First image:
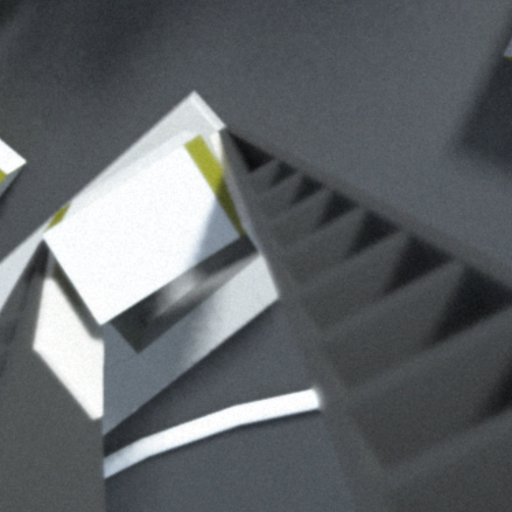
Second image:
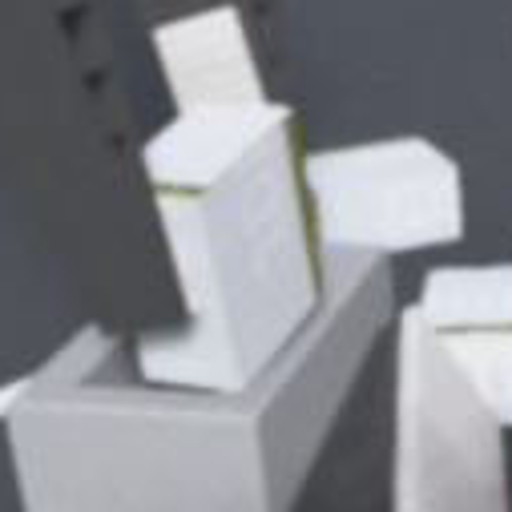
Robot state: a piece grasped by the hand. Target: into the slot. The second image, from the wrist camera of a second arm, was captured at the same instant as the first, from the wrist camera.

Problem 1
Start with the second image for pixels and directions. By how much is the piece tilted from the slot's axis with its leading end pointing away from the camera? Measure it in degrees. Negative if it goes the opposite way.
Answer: 8
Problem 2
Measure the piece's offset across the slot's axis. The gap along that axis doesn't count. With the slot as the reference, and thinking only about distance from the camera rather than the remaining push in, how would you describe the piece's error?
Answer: Closer to the camera than the target
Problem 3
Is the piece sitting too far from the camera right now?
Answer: No
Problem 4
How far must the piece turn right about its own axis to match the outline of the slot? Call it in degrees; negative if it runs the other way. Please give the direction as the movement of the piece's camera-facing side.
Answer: 9
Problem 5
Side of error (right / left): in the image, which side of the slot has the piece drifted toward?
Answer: Right
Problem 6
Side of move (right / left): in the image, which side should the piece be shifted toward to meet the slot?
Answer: Left
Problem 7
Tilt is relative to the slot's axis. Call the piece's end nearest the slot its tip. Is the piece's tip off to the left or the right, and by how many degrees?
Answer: The right, 4°
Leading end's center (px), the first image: [142, 208]
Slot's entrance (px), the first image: [165, 256]
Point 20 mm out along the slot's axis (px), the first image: [157, 287]
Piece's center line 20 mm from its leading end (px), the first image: [146, 220]
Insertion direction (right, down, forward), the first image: [0.15, -0.16, 0.98]
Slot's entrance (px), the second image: [188, 341]
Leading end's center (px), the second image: [238, 333]
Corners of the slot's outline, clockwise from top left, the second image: [73, 385], [165, 296], [294, 300], [216, 393]
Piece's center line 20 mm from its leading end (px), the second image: [213, 217]
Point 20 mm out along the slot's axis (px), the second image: [171, 221]
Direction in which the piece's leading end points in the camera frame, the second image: [0.13, 0.87, 0.48]
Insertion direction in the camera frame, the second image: [0.08, 0.94, 0.34]
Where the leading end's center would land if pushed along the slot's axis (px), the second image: [241, 353]
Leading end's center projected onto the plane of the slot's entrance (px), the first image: [144, 204]
